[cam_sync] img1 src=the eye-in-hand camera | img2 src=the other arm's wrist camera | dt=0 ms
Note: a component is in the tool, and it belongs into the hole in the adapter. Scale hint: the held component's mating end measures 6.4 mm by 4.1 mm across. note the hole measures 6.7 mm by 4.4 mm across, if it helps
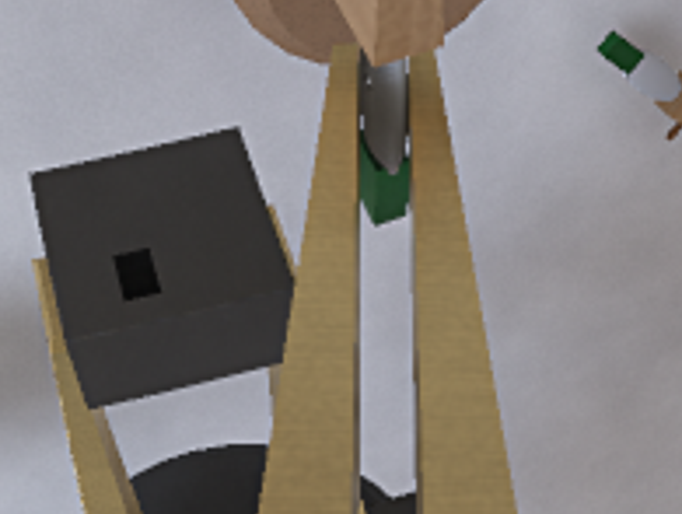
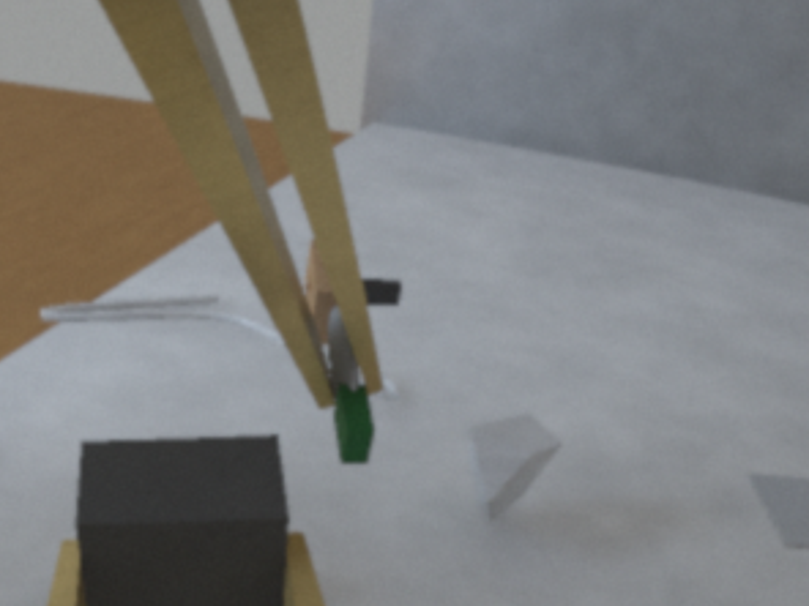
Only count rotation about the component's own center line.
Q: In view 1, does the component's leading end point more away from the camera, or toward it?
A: away
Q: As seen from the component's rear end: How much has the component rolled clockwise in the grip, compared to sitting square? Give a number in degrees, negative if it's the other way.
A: -23
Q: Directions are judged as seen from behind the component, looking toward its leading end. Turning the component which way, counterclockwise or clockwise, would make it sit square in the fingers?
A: clockwise
